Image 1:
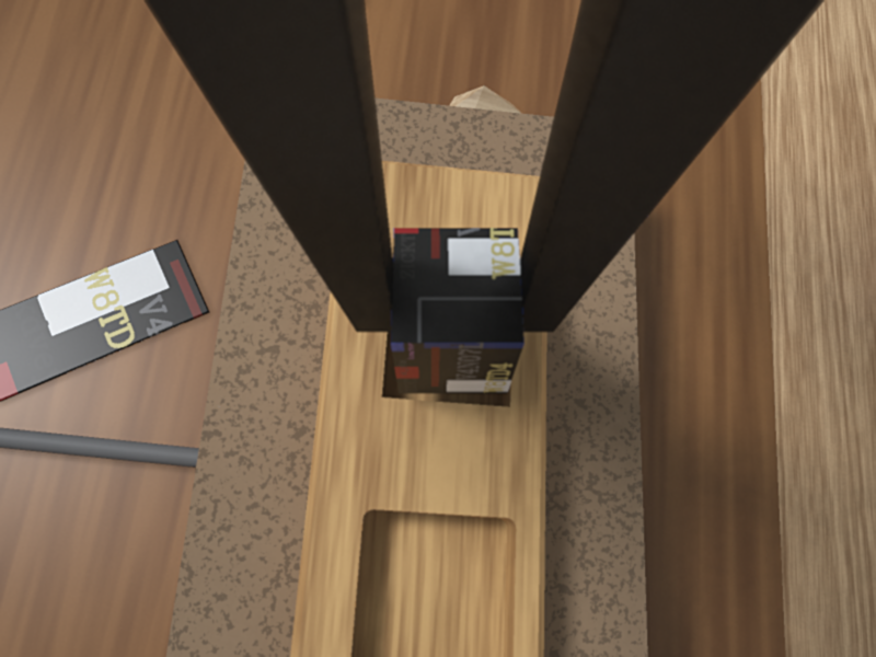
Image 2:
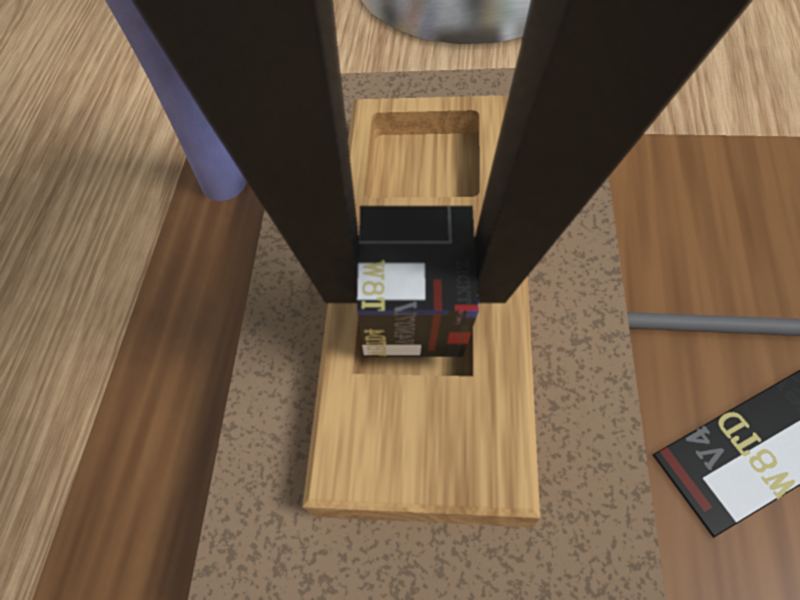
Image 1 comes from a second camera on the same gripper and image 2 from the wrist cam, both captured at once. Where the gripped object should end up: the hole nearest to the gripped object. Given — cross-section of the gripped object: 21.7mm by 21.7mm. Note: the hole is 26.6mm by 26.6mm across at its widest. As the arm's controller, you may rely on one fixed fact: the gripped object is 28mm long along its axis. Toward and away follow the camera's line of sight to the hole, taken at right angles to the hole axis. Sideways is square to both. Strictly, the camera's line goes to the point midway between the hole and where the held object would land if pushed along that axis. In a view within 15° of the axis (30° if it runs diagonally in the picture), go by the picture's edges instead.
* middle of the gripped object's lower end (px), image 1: [452, 343]
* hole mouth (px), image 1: [449, 340]
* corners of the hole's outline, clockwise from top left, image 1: [391, 275], [513, 286], [510, 407], [381, 397]
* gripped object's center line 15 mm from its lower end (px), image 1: [454, 314]
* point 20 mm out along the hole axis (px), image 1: [462, 310]
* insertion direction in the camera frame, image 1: [-0.09, 0.29, 0.95]
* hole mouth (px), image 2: [415, 320]
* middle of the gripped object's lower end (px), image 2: [413, 311]
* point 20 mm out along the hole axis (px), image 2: [408, 276]
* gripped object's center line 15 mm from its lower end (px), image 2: [415, 284]
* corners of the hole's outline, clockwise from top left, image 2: [362, 270], [473, 271], [473, 376], [352, 373]
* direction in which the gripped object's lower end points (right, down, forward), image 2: [0.00, 0.38, 0.92]
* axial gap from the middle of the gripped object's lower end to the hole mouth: 2.2 mm
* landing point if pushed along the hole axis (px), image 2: [413, 315]
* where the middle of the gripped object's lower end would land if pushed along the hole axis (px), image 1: [451, 346]

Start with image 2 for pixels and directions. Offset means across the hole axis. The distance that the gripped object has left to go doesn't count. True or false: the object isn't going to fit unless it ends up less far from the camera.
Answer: True

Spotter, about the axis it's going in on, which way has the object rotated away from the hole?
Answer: Counterclockwise

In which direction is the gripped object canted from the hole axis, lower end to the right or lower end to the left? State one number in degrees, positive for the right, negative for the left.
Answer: -4.5

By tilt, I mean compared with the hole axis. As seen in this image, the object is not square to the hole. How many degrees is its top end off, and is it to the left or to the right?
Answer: 4.5 degrees, to the right

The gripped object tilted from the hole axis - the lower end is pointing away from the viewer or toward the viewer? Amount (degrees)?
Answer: 6.5° away

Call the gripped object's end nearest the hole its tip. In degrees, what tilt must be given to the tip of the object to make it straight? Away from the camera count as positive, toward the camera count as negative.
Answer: -6.5°

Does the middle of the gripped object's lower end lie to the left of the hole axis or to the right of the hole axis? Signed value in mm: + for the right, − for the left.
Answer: -0.1

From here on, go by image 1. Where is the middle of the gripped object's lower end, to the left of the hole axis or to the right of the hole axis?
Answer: right

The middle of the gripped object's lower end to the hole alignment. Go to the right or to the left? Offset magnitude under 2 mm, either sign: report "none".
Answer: none
